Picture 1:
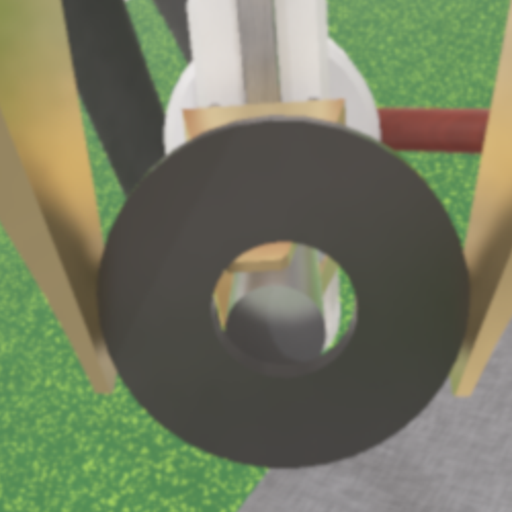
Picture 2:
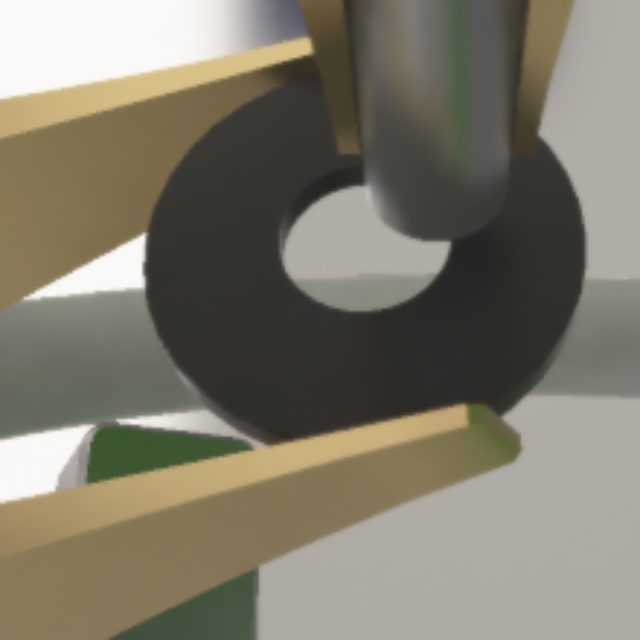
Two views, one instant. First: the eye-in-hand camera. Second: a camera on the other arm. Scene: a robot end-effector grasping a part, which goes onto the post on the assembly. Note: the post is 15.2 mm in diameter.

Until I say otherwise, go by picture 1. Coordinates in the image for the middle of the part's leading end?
[284, 301]

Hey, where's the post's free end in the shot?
[275, 334]

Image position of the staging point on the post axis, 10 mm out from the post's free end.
[274, 362]

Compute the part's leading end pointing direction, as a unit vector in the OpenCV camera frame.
[-0.02, -0.46, 0.89]

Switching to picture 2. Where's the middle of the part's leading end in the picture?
[365, 234]

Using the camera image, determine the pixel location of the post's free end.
[436, 181]

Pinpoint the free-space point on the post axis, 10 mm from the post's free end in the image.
[436, 231]

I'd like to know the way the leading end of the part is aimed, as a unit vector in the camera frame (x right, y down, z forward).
[-0.01, -0.62, -0.79]

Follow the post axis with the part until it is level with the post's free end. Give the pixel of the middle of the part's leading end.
[361, 196]

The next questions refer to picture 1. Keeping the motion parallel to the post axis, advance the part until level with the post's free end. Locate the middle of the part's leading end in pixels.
[284, 282]

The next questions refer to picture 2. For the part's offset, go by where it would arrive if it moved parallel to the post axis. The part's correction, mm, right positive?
8 mm

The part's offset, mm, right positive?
-8 mm

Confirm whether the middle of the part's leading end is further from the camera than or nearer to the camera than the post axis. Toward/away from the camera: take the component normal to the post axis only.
nearer

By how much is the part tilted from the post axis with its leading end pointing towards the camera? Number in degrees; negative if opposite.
0

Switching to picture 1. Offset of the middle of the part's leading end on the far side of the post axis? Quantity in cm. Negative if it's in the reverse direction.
-0.8

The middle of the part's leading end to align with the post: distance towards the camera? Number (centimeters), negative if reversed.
-0.8
